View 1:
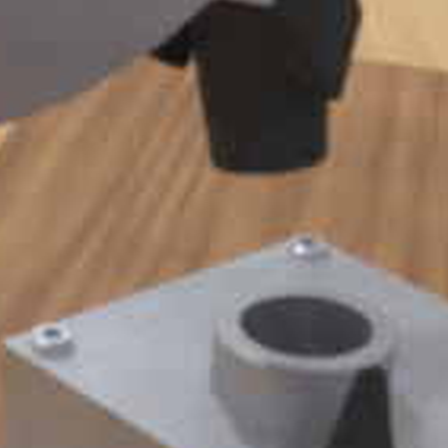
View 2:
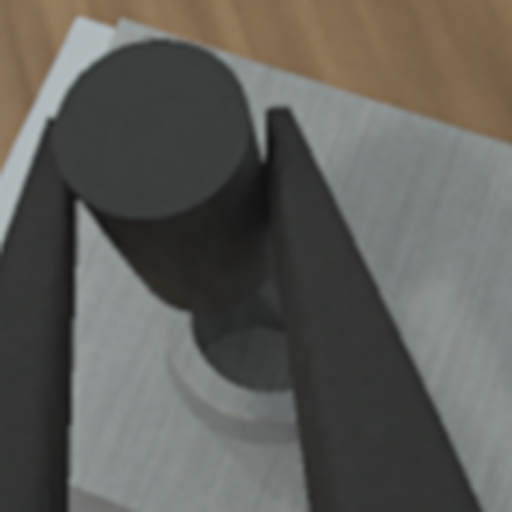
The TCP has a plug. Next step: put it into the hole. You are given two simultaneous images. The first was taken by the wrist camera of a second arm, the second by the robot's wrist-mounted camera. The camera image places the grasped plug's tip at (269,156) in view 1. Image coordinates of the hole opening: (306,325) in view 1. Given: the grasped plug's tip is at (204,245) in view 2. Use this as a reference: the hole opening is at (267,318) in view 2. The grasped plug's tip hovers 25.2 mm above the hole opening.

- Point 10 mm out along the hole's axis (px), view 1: (312,264)
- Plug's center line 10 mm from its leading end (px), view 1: (264,89)
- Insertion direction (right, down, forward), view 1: [-0.10, 0.91, 0.41]
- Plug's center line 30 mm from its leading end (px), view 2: (152,131)
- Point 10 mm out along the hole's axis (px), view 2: (269,290)
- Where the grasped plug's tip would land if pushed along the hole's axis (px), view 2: (205,320)
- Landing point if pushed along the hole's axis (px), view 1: (255,313)
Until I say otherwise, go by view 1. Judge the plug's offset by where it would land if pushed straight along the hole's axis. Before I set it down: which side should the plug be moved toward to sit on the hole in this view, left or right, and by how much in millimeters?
Right, 7.6 millimeters
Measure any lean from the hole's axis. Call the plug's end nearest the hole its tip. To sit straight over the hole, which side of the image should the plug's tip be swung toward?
Left
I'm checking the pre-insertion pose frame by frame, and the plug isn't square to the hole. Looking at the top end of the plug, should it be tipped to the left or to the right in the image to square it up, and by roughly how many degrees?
To the right, about 9°
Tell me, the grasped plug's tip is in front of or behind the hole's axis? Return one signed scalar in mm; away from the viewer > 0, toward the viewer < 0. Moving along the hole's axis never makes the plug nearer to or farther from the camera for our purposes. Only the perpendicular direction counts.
2.4
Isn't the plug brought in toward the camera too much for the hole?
No
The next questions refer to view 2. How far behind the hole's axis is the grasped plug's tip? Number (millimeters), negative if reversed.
-0.9
